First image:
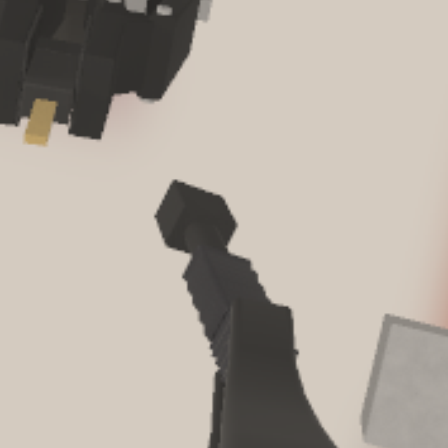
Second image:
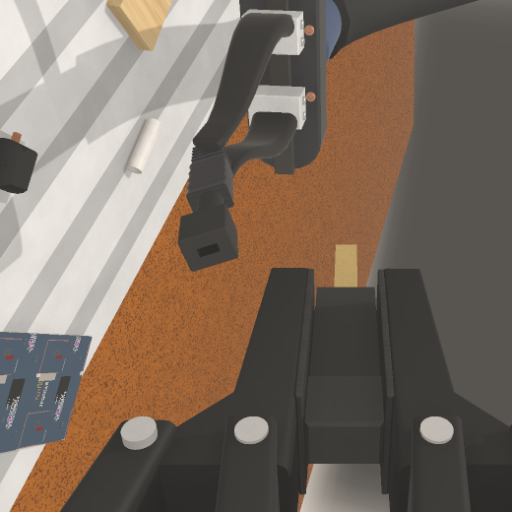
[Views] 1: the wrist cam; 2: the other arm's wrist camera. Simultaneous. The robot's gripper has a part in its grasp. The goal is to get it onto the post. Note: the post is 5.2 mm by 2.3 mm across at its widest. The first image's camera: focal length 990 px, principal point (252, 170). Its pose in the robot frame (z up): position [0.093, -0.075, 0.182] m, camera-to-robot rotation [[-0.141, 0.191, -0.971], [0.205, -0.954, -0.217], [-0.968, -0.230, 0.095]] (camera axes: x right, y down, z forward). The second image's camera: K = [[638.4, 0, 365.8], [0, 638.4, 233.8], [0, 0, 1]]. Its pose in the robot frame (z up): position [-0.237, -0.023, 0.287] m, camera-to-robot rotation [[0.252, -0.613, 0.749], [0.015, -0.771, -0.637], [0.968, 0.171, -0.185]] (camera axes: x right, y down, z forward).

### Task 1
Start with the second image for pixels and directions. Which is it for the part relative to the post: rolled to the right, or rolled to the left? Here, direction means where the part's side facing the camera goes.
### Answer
left

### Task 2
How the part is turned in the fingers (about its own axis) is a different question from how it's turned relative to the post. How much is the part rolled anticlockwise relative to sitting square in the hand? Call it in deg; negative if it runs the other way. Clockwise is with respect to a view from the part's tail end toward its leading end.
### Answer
-15.0

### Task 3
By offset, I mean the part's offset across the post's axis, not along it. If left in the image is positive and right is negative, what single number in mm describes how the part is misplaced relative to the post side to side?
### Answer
+34 mm

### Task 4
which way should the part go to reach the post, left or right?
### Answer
right

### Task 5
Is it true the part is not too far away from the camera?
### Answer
No

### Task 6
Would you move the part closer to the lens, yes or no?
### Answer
Yes

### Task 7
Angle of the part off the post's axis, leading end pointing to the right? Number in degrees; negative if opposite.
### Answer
9.6

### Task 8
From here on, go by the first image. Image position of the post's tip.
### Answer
(35, 140)

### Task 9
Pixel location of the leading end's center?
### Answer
(189, 206)

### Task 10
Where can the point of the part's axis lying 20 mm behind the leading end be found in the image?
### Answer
(207, 248)

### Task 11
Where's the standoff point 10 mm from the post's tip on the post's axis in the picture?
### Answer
(30, 157)

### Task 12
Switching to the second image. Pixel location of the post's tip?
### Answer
(346, 248)

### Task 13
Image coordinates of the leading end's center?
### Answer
(208, 250)

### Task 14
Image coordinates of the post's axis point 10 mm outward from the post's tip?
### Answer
(346, 229)

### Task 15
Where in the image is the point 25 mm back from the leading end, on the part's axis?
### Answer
(210, 206)

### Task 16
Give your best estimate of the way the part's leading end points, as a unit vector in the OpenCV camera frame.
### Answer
[0.19, 0.50, -0.84]

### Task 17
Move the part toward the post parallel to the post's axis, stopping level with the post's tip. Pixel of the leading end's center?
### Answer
(201, 268)

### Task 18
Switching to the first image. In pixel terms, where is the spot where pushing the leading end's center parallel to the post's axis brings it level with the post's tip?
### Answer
(187, 189)

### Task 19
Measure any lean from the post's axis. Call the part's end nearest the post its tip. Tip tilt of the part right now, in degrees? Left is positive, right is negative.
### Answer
+9.6°

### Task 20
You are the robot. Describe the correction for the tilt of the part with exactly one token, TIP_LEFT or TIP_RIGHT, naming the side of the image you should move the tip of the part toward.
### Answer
TIP_RIGHT
